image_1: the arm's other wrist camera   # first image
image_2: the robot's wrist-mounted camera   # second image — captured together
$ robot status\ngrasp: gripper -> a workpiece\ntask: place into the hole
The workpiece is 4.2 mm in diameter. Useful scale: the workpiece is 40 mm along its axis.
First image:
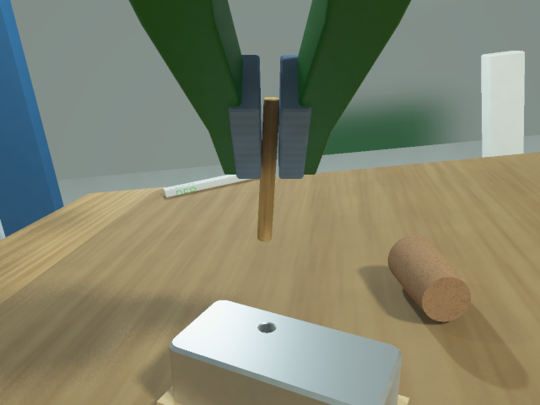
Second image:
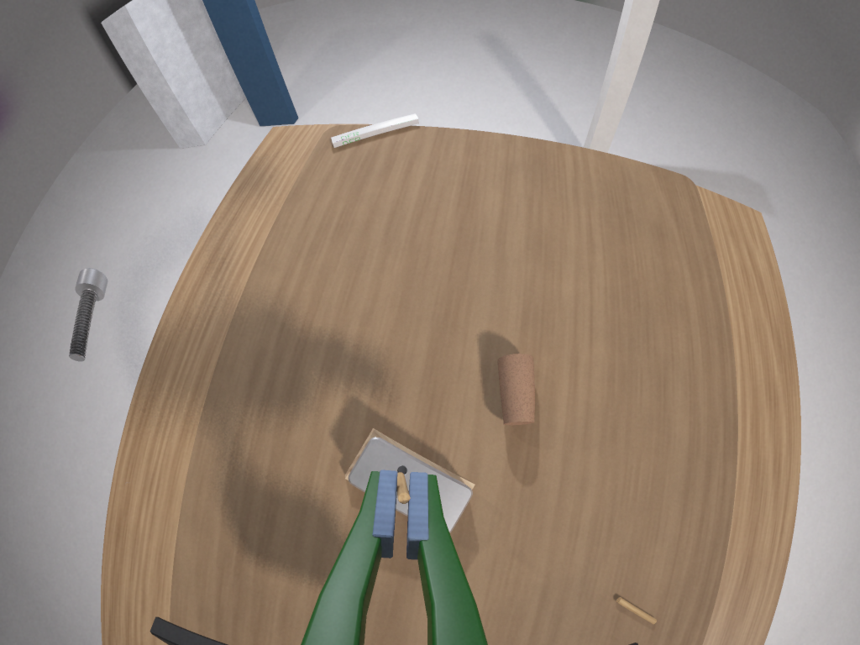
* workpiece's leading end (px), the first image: x=264, y=238
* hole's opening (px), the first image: x=266, y=327
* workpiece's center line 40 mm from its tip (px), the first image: x=271, y=99
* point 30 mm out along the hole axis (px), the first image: x=266, y=238
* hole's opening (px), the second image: x=402, y=470
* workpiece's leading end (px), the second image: x=400, y=476
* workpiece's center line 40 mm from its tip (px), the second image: x=403, y=498
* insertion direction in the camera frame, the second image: [-0.06, 0.32, 0.94]
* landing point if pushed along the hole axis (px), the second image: x=401, y=470
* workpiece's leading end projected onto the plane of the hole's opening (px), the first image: x=265, y=327
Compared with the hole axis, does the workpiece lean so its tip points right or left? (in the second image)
left
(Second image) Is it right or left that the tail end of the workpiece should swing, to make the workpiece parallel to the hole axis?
left
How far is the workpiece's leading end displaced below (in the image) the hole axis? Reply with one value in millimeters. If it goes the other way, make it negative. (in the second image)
0.2
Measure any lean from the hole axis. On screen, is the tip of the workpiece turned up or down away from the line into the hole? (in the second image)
up
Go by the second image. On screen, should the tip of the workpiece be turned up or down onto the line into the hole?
down
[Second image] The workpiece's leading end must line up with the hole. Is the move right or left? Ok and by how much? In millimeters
right, 0.5 mm
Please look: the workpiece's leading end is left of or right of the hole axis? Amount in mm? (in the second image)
left, 0.5 mm
